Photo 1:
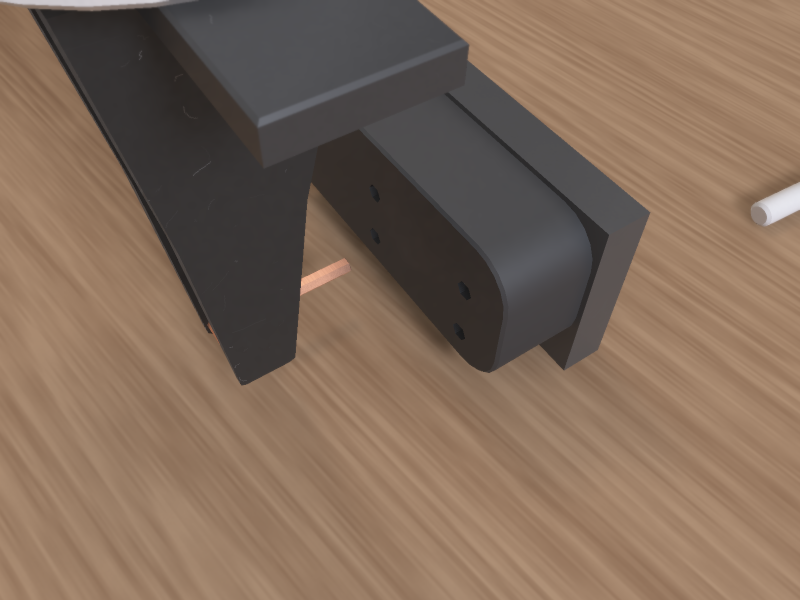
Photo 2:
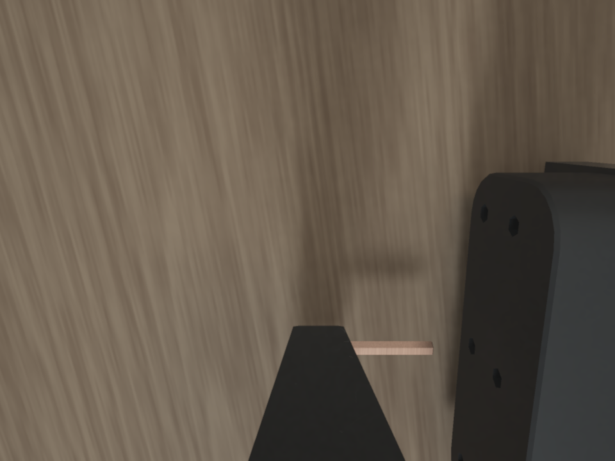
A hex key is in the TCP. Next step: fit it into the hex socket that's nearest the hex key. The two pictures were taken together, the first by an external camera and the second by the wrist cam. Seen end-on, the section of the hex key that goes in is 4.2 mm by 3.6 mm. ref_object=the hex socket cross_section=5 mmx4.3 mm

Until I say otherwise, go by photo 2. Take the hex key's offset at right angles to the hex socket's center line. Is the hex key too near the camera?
No
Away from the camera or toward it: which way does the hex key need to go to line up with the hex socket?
toward
